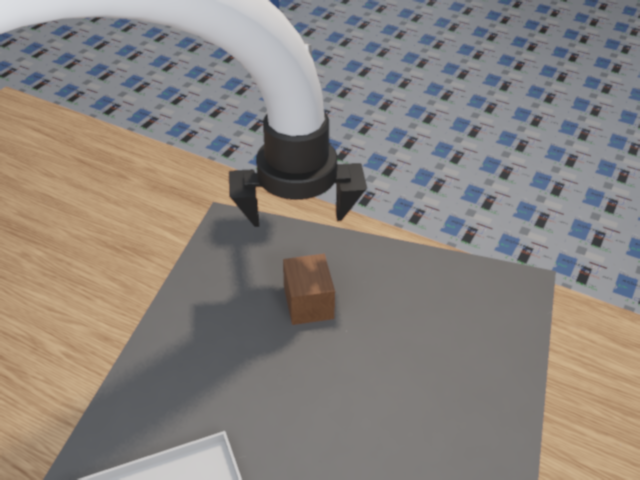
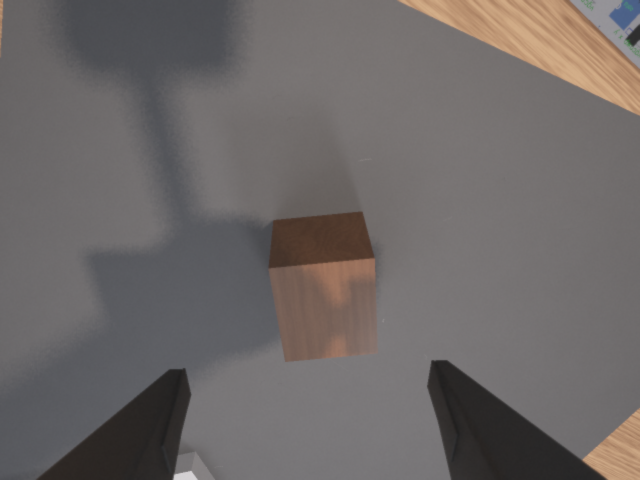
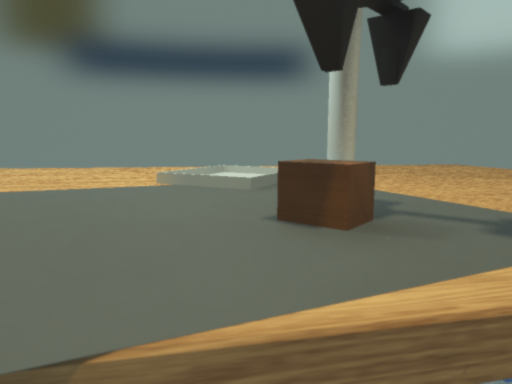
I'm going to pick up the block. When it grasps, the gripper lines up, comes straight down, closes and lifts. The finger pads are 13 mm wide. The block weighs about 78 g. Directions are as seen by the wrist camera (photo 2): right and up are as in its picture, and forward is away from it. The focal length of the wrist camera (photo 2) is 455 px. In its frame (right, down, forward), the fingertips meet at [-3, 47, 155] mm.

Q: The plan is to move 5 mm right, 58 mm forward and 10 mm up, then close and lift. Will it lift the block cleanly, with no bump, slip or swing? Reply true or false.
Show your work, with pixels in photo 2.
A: Open fingertips: [235, 322] and [410, 316]
Their height above the table: 52 mm
Way in: clear.
Between the pads: nothing. They close 6 mm short of it.
Answer: false

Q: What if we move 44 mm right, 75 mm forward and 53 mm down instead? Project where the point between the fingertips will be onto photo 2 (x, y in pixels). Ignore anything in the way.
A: [399, 438]

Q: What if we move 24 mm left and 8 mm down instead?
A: [238, 401]

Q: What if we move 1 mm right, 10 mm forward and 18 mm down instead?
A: [312, 420]

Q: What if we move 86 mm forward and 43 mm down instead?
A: [313, 409]

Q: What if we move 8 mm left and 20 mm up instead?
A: [286, 320]

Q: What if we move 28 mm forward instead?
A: [311, 356]

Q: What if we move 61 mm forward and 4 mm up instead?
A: [312, 329]

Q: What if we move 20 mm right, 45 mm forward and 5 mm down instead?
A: [358, 358]
